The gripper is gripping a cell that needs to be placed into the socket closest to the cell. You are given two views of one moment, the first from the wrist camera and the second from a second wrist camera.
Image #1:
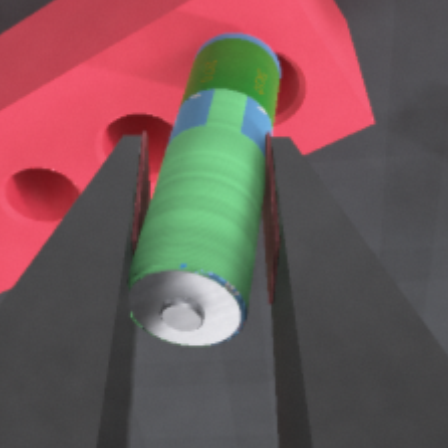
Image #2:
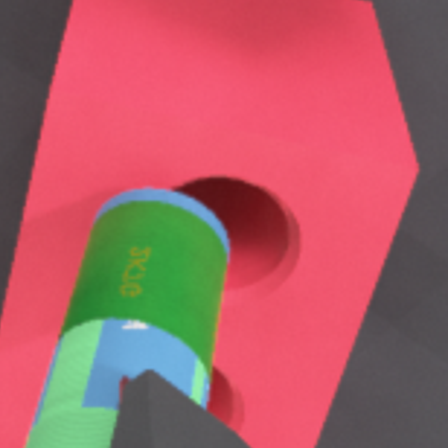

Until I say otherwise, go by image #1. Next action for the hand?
Swing the cell's tail end 8 degrees to the right and 2 degrees away from the viewer, pivoting on its leading end. Shift the cell 3.0 mm to the right and 5.5 mm away from the viewer. Then slide it straight in.
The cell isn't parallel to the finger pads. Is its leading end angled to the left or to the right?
Right
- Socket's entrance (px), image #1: [256, 91]
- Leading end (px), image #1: [236, 69]
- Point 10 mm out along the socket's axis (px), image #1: [259, 127]
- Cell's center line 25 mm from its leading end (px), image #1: [214, 167]
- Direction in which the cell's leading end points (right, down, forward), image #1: [0.19, -0.62, 0.76]
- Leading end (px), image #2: [160, 238]
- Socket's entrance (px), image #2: [219, 242]
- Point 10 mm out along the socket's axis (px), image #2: [220, 315]
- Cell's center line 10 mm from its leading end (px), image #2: [142, 318]
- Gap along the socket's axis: 1.1 mm
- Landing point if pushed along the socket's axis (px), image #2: [161, 231]
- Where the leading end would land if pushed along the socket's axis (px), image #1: [236, 65]
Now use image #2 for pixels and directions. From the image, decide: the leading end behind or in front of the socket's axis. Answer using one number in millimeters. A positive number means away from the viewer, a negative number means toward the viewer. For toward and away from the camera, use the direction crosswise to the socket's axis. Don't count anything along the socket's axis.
-1.1
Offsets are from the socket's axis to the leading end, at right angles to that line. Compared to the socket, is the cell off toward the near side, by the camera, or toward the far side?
Toward the near side, 1.1 mm.
